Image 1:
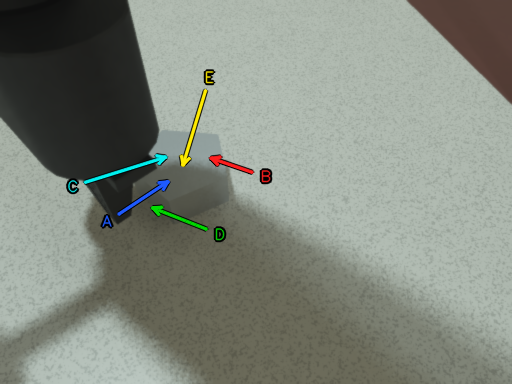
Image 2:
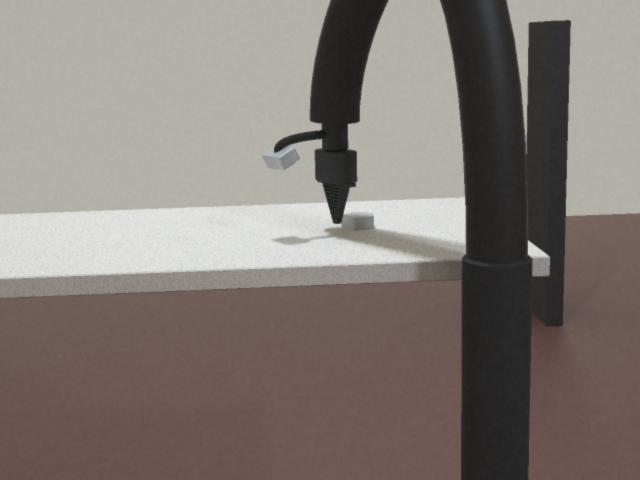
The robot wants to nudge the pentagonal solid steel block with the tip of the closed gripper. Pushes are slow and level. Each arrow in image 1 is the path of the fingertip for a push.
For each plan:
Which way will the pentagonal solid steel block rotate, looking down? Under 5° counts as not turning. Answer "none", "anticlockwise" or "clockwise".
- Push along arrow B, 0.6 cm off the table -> anticlockwise
